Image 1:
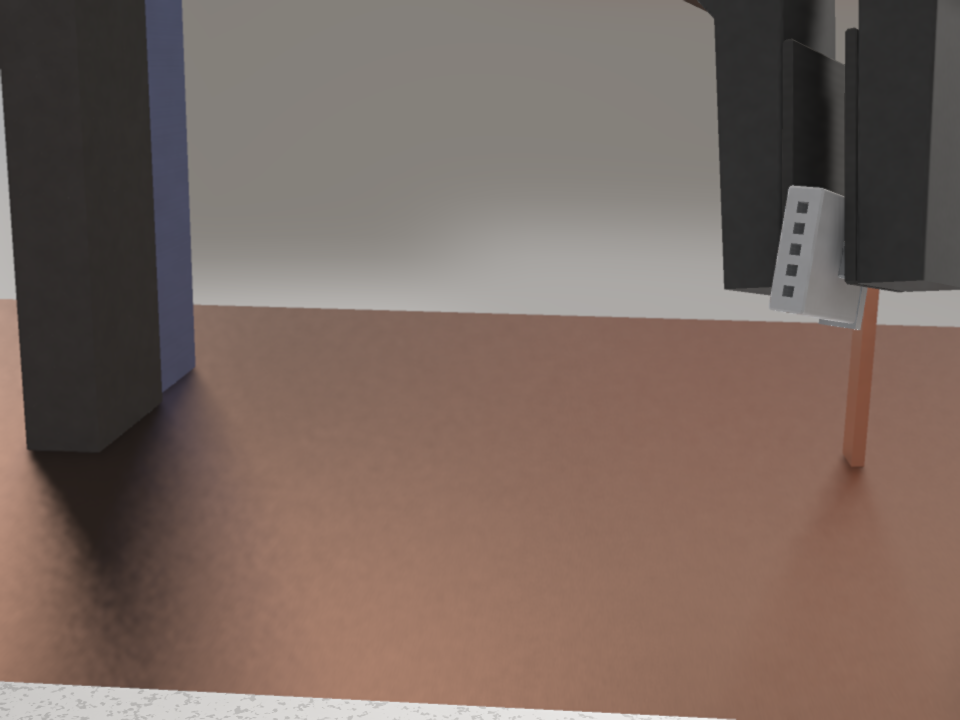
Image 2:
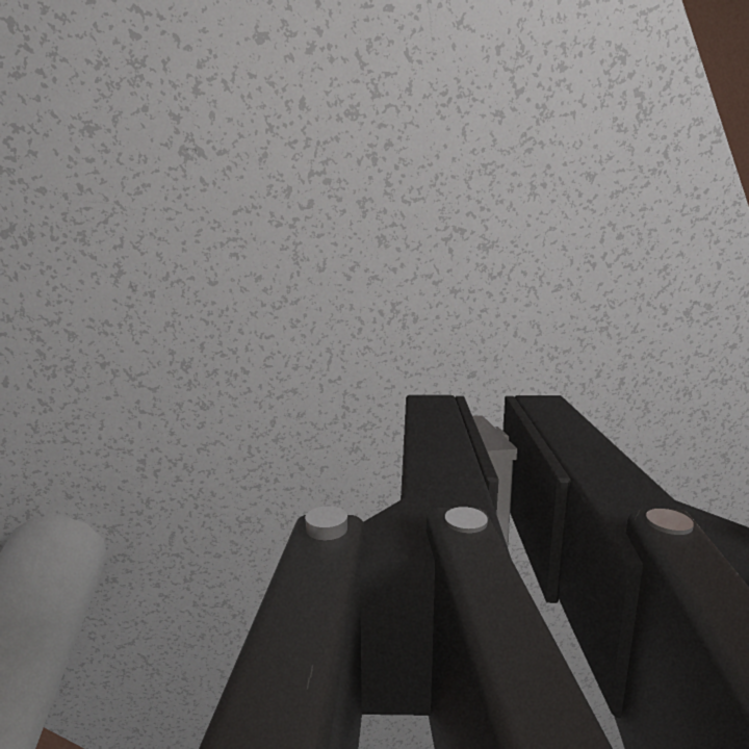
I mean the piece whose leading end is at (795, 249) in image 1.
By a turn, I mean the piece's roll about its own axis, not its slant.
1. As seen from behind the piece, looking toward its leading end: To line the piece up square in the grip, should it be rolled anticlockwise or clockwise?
Clockwise
